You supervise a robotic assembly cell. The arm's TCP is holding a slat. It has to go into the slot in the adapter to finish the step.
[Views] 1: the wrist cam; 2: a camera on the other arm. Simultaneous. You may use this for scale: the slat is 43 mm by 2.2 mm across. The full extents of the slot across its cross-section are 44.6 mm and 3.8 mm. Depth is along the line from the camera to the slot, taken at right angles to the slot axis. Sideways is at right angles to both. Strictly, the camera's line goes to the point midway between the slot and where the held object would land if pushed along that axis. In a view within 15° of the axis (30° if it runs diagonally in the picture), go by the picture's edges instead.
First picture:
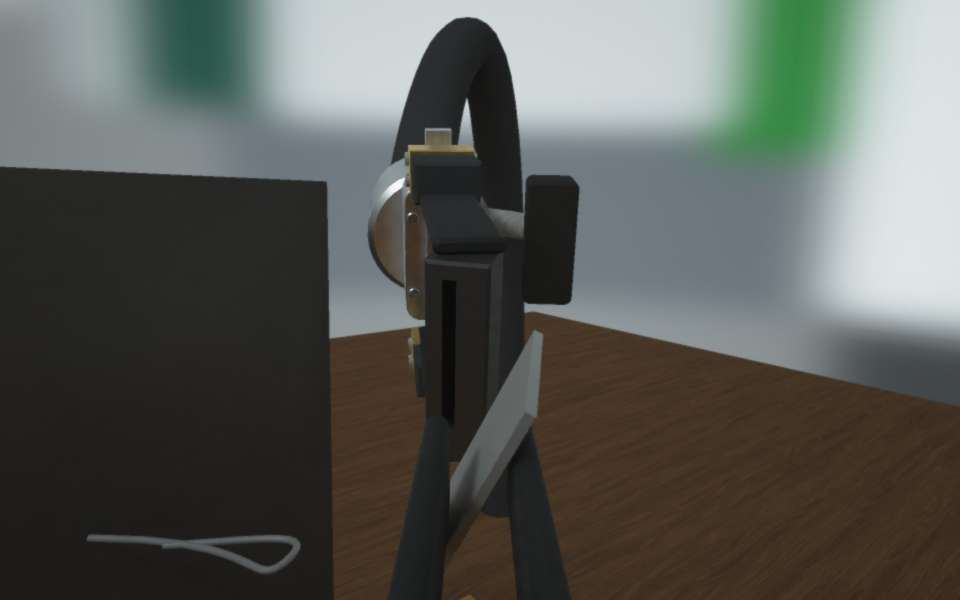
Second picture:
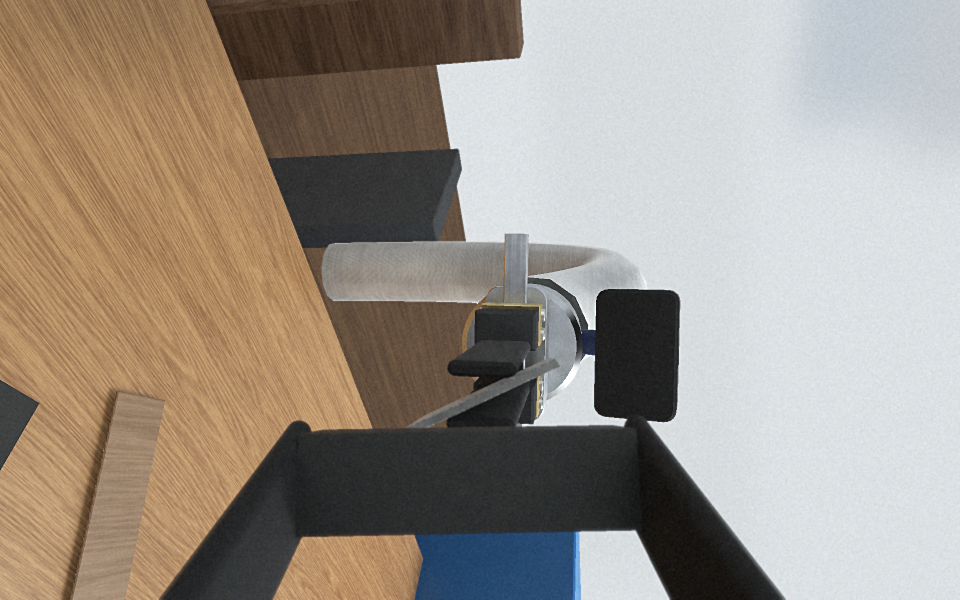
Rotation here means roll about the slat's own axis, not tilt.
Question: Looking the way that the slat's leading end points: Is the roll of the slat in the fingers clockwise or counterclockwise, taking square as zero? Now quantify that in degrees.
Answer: clockwise, 26.5°
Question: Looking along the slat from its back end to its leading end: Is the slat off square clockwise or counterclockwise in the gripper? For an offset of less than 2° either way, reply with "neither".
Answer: clockwise
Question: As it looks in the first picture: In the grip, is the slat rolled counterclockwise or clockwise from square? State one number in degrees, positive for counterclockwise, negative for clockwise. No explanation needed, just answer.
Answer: -26.5
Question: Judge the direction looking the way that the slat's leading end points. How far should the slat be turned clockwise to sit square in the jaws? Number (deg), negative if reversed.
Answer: -26.5
